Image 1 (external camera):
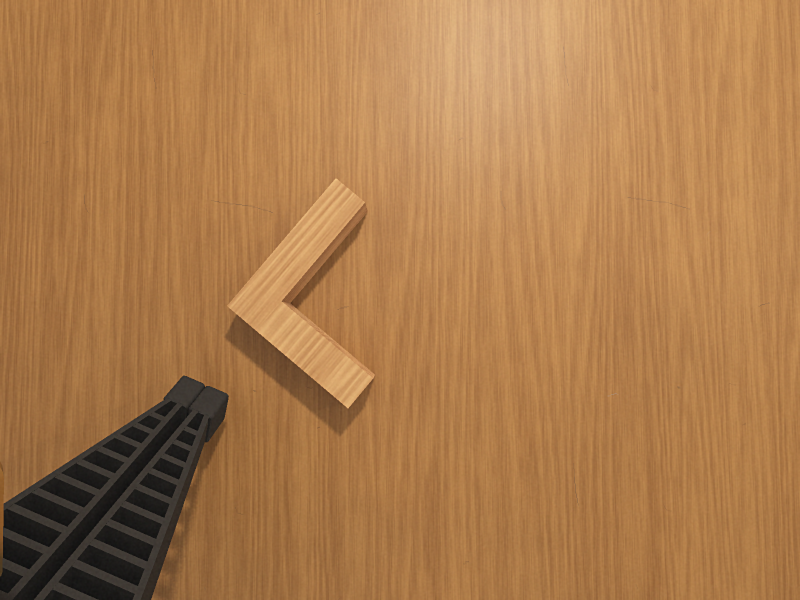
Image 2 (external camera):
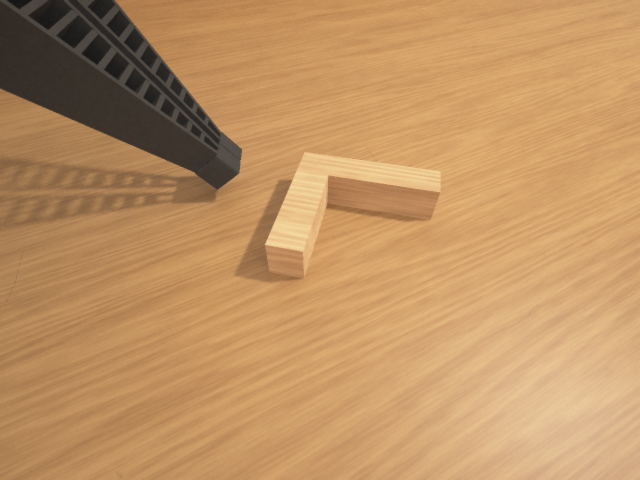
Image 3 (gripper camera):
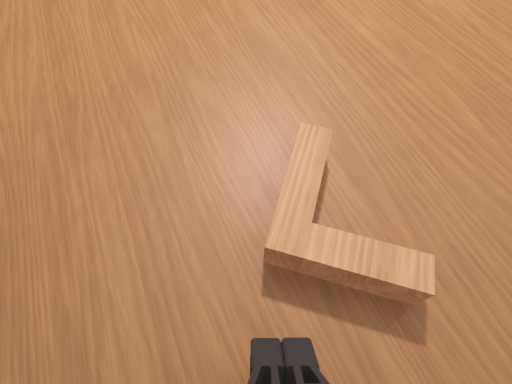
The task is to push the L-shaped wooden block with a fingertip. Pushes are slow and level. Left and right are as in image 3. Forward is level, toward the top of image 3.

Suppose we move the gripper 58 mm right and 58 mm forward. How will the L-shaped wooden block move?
It slides, and turns counterclockwise by about 40° (seen from above).

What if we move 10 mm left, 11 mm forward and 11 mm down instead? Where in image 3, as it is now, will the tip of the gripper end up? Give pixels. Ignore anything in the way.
[254, 332]

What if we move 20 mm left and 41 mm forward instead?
[230, 254]
